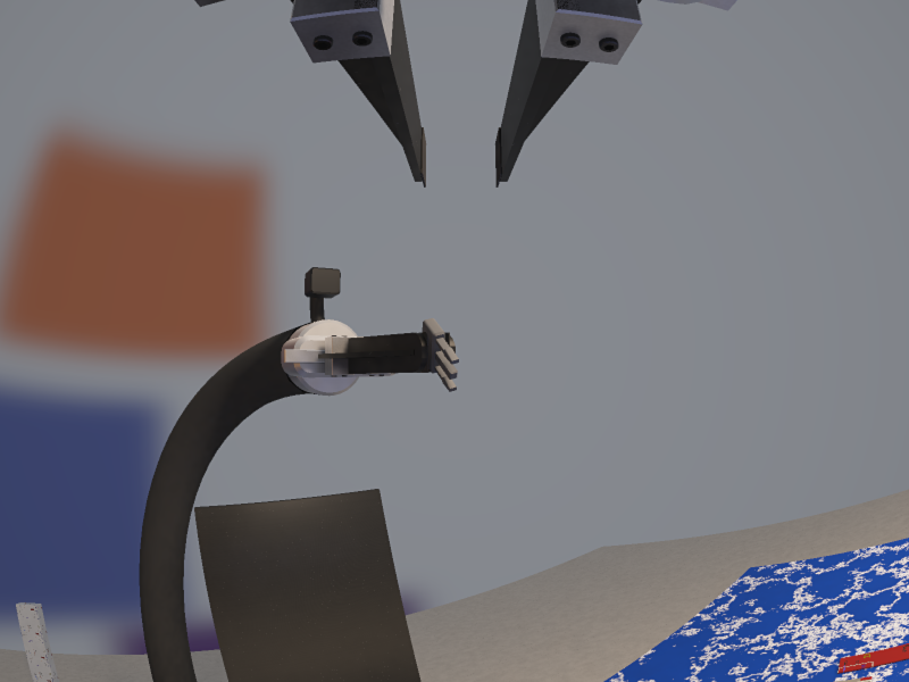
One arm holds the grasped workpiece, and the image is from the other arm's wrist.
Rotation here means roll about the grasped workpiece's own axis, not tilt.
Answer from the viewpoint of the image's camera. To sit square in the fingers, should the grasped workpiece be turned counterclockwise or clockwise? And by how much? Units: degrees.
18° clockwise

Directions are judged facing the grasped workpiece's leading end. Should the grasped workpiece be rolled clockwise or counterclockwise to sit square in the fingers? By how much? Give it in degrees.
18° clockwise
